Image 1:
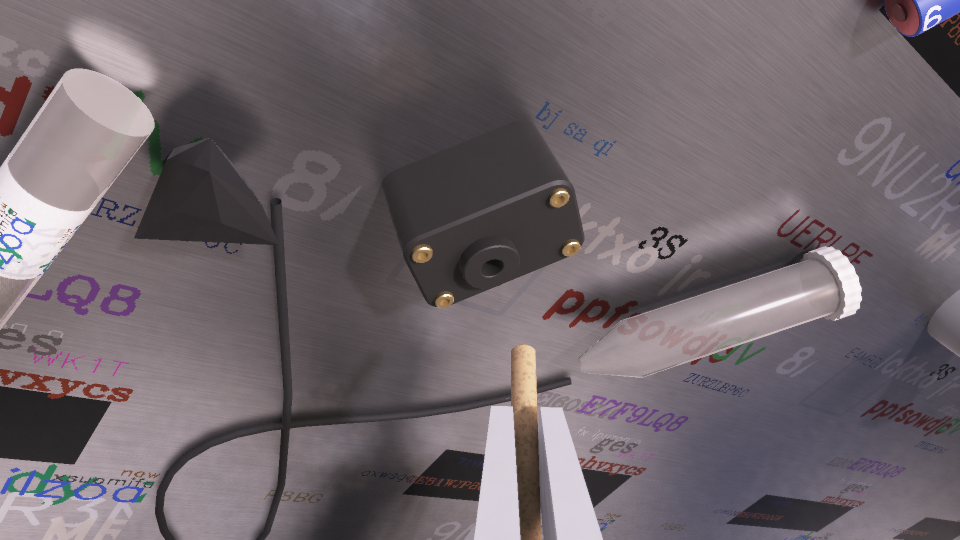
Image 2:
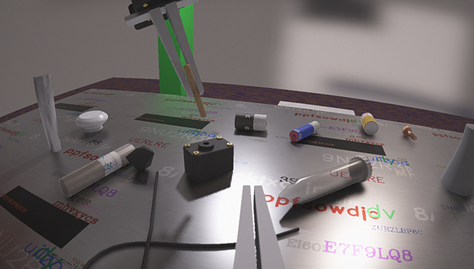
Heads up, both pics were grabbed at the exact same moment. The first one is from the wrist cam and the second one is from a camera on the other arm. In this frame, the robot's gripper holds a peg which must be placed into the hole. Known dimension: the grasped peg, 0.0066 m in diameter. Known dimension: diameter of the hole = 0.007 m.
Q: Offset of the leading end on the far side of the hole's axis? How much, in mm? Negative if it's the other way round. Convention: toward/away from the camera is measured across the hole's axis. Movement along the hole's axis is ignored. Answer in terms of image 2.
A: +0.3

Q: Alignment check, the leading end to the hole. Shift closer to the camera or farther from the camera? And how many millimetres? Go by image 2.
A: Closer, 0.3 mm

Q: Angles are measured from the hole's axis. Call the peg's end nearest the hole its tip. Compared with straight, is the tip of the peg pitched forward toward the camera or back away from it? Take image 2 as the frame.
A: The tip is pitched back away from the camera.

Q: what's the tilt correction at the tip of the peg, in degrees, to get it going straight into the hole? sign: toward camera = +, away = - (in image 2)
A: +8°
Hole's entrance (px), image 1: [492, 268]
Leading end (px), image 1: [523, 348]
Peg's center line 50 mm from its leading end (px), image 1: [526, 534]
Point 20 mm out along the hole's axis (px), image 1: [513, 317]
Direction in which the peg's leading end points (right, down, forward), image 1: [0.02, -0.76, 0.65]
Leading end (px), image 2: [204, 116]
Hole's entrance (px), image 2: [206, 143]
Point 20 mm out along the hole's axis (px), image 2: [205, 126]
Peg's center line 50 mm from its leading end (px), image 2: [189, 74]
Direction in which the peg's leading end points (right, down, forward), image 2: [0.25, 0.82, 0.51]
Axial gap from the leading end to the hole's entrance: 31.7 mm
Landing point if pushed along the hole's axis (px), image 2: [204, 143]
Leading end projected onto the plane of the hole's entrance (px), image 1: [488, 267]

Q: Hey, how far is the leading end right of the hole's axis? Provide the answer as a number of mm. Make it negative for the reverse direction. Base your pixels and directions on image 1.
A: -1.0
